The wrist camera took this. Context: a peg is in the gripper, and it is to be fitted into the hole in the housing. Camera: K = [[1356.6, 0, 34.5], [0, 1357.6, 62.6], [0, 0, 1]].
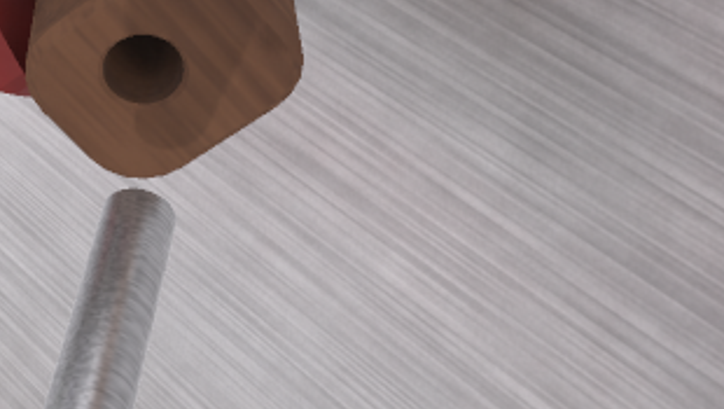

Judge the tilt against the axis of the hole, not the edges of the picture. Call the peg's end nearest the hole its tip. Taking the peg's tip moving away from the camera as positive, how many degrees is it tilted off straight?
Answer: -5°

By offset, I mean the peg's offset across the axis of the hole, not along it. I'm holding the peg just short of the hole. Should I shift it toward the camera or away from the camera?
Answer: I should shift it toward the camera.

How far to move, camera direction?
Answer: 12 mm toward the camera.

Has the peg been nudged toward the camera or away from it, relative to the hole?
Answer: Away from it

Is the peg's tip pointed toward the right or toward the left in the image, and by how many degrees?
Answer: Toward the right, 9°

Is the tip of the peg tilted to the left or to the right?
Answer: The tip is tilted to the right.

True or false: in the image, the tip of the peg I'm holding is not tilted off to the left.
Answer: True
